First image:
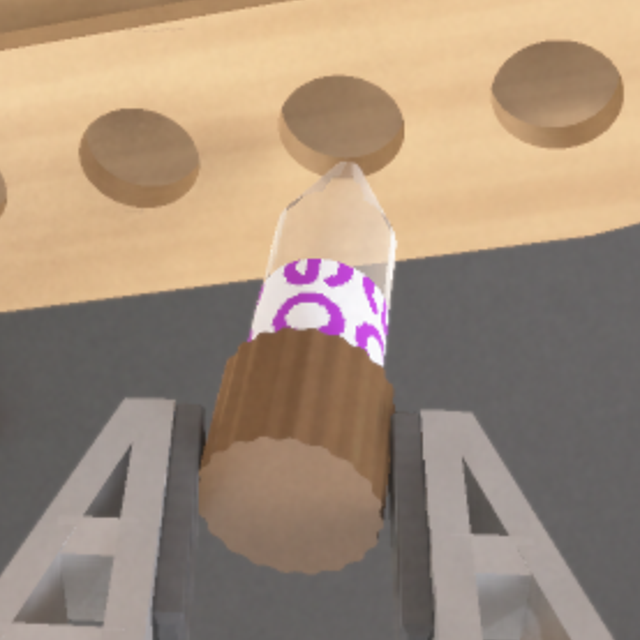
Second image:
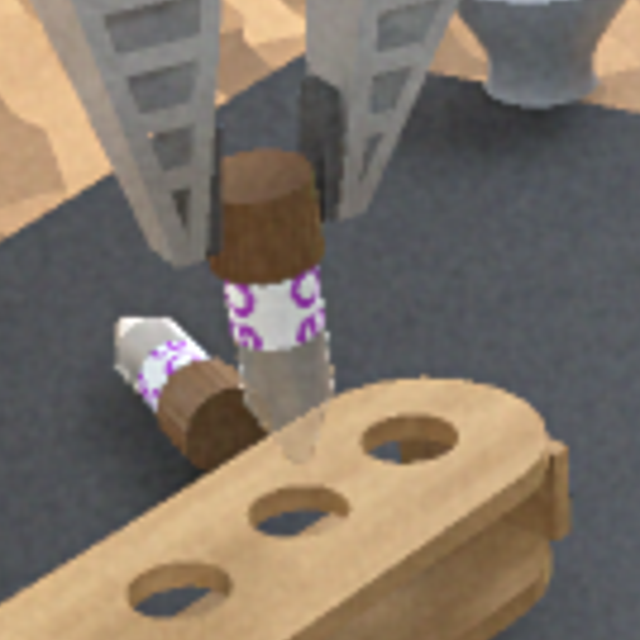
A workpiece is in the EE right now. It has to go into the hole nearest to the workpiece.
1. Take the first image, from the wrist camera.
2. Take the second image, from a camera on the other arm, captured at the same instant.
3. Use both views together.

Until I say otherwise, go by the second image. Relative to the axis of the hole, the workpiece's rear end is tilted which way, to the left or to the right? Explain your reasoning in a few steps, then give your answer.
Leading end at [300, 459]
30 mm back along its center line: [265, 246]
If it were straight, that would be at [280, 240]
The difference has a component of 15.3 px to the left
At about 8.46 px/mm, that's 15.3 / 8.46 = 1.8 mm
Its rear end leans asin(1.8 / 30) = 3° that way, so its leading end points to the right
Final answer: left
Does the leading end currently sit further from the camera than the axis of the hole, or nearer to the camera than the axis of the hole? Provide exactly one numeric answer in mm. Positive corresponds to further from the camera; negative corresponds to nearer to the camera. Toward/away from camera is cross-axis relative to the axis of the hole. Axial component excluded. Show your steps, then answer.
The second image: leading end at [300, 459], hole at [298, 511]
The first image: leading end at [347, 172], hole at [341, 128]
Let g be the gap along the axis, d the offset away from the second image's camera, and s the offset to the right in the second image
s ≈ 0.8 mm
In the second image it looks 6.5 mm out along the axis: 0.86 g + 0.51 d = 6.5
In the first image it looks 4.2 mm out along the axis: 0.59 g - 0.7 d + 0.4 s = 4.2
Solving: g = 7.2 mm, d = 0.6 mm
Final answer: 0.6
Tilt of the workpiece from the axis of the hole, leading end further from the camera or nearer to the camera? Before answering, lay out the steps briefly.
If it were straight, the workpiece would be seen about 60° from end-on
It's seen about 58° from end-on
Its rear end leans 60 - 58 = 2° nearer to the camera, so its leading end points further from the camera
Final answer: further
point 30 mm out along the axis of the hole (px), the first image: [324, 343]
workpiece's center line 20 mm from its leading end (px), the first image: [321, 318]
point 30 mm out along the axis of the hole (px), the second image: [279, 298]
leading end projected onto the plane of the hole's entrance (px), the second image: [304, 508]
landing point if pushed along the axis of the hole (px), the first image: [350, 128]
